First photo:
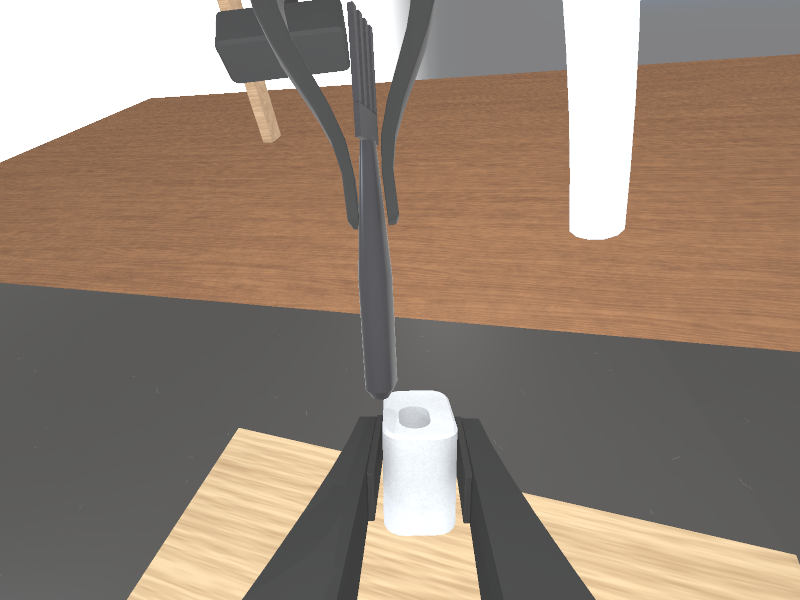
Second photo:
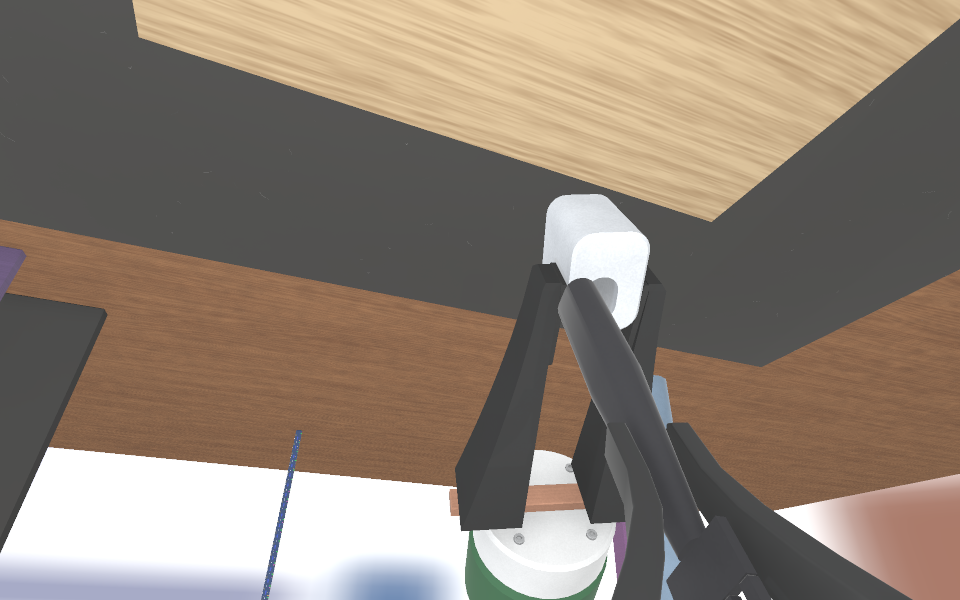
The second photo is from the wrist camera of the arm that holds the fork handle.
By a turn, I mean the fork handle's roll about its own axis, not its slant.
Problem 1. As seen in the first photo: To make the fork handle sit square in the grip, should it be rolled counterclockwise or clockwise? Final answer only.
Counterclockwise
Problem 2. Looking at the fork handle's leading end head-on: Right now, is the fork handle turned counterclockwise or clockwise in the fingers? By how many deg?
Counterclockwise, 16°
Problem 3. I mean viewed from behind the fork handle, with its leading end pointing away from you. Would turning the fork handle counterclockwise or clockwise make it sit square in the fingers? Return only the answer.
Counterclockwise
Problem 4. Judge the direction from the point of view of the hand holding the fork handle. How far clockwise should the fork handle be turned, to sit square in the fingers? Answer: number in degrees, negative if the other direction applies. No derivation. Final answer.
-16
